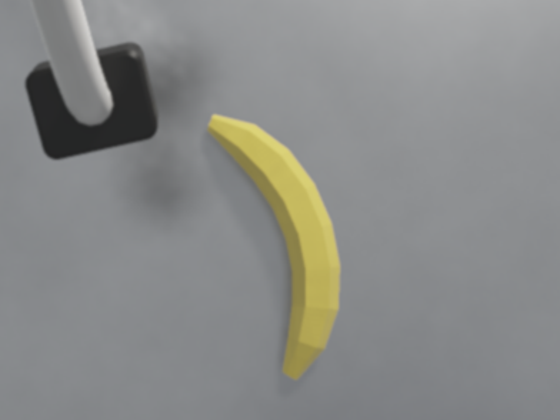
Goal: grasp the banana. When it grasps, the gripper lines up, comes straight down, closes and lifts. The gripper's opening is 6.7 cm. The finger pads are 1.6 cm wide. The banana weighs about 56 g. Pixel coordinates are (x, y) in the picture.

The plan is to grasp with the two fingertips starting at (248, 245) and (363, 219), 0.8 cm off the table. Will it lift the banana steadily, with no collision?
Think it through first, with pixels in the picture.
Way in: clear.
The fingers overlap it by 1.6 cm from their tips.
Width at the pads: 2.7 cm
Once gripped, the pads press on it about 5° from head-on.
Weight: about 56 g
Center of mass: (294, 235), 0.8 cm horizontally from the middle of where it's gripped
The pads can hold that.
Answer: Yes.
